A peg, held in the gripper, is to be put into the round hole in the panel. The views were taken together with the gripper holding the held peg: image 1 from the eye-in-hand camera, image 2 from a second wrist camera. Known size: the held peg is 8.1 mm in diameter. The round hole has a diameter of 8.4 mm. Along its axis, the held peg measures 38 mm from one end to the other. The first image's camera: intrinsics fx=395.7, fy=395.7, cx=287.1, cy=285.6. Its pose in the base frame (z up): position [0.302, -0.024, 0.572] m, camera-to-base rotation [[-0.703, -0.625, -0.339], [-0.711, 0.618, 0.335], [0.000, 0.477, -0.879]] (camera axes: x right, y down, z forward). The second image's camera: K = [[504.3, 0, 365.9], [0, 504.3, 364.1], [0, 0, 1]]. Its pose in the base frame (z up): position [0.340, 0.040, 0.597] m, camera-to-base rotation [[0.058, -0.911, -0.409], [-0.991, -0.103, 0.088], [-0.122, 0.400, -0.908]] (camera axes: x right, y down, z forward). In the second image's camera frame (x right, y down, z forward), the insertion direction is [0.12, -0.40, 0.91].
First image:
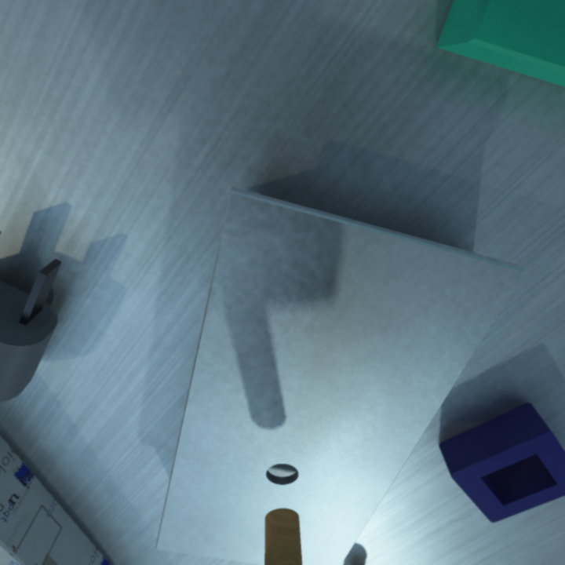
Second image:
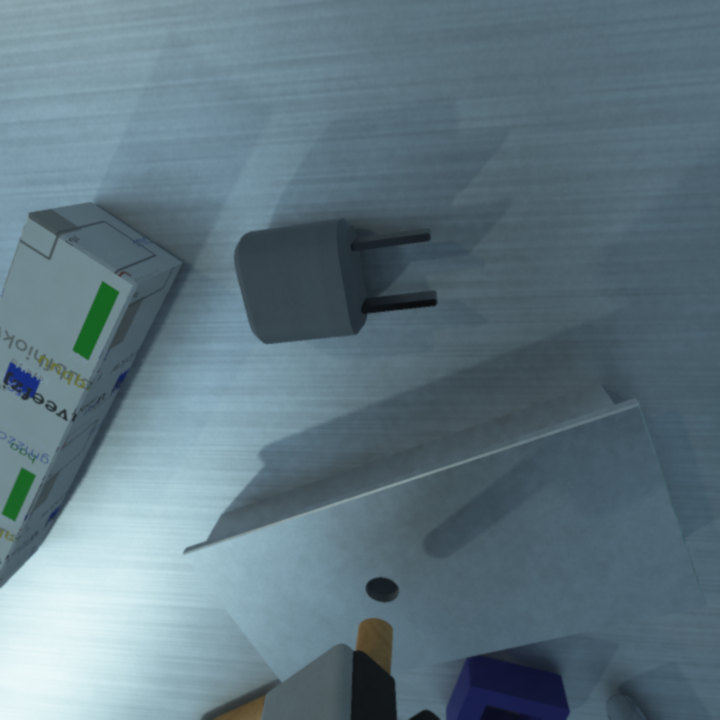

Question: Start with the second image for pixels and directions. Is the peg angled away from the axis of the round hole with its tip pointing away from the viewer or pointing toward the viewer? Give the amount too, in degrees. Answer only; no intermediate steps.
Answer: 2.3° toward
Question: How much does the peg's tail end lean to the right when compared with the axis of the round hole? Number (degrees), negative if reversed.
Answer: 1.3
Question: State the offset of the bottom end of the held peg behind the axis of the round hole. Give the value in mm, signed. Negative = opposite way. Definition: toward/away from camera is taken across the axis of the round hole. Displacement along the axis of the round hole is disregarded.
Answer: 1
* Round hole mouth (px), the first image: (282, 474)
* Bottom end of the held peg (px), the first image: (282, 518)
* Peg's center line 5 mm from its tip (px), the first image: (282, 540)
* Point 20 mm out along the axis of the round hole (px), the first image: (281, 558)
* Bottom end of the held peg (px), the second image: (375, 630)
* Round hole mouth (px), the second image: (382, 589)
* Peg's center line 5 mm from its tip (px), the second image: (373, 650)
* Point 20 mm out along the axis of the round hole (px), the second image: (373, 666)
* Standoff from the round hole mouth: 11 mm
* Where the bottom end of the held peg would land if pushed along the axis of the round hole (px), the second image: (380, 591)
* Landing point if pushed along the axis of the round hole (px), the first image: (282, 476)
